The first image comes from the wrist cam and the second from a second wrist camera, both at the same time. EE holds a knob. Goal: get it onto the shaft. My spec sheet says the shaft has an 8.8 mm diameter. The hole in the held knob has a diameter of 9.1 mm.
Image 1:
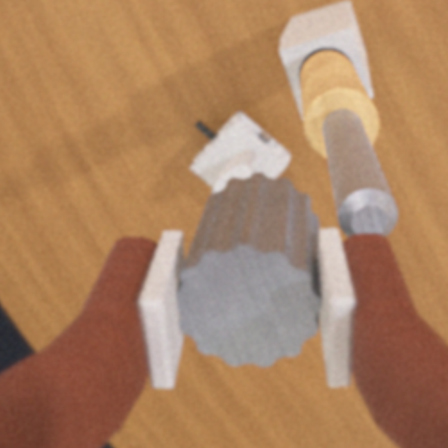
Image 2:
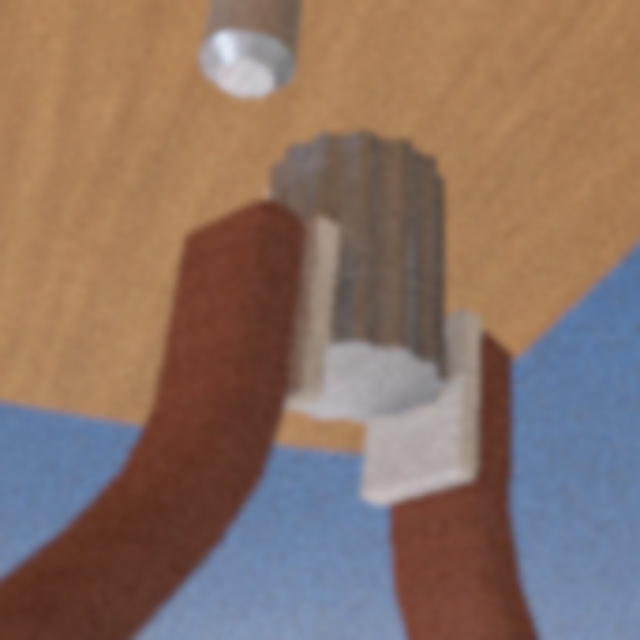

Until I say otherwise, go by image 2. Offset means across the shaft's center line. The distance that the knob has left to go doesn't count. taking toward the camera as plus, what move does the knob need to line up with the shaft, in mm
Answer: +11 mm
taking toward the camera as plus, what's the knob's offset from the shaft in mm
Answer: -11 mm
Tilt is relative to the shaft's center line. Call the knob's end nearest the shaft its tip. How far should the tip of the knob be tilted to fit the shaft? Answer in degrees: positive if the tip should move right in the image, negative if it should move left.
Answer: +2°
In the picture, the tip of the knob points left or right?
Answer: left
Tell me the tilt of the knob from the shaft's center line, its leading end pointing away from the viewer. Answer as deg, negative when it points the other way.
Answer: -1
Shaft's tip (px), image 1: x=369, y=221
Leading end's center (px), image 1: x=260, y=226
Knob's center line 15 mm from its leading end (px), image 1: x=251, y=281
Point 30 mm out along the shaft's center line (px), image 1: x=404, y=344
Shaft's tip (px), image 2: x=245, y=78
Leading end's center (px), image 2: x=357, y=180
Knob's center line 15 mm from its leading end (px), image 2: x=351, y=320
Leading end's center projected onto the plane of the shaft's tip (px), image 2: x=358, y=161
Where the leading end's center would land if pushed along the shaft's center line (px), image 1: x=260, y=220
